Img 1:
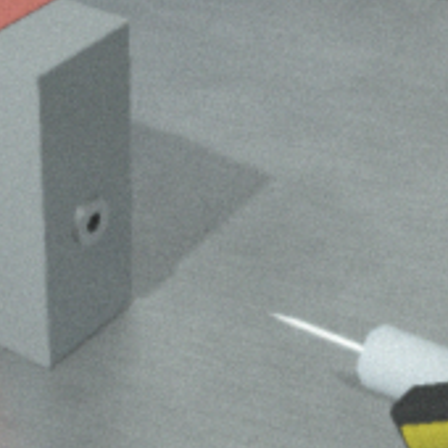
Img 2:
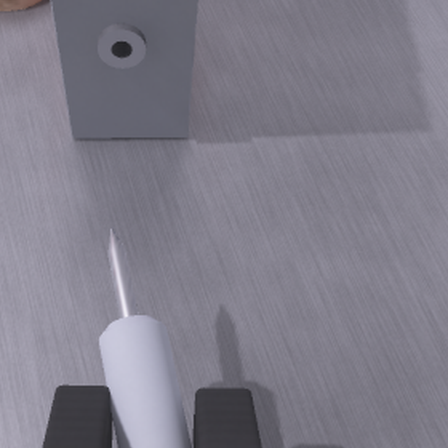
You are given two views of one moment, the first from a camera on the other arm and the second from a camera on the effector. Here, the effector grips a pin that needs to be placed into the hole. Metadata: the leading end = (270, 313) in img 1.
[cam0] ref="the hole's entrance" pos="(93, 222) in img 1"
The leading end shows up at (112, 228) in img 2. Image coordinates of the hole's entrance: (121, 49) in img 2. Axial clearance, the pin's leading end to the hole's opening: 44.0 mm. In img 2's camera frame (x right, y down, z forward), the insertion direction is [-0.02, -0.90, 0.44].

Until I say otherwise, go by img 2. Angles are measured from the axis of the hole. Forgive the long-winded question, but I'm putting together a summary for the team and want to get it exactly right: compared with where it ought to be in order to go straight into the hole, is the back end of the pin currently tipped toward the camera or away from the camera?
Away

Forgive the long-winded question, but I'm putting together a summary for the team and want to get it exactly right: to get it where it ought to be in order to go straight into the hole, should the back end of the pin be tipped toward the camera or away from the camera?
Toward

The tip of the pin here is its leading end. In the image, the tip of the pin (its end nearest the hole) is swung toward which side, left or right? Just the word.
left

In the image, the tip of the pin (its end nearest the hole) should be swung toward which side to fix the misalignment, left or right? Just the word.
right

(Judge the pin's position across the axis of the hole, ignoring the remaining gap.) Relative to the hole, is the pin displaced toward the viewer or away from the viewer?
Away from the viewer

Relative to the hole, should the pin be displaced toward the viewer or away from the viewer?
Toward the viewer
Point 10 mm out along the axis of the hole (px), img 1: (132, 239)
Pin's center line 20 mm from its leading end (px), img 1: (370, 353)
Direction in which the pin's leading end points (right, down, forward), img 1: [-0.88, -0.30, 0.38]
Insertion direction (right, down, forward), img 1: [-0.78, -0.26, 0.57]
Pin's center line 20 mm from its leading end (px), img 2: (131, 329)
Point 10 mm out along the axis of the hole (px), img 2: (121, 84)
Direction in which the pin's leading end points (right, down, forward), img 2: [-0.19, -0.93, 0.32]
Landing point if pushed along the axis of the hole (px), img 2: (114, 57)
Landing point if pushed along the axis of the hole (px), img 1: (88, 234)
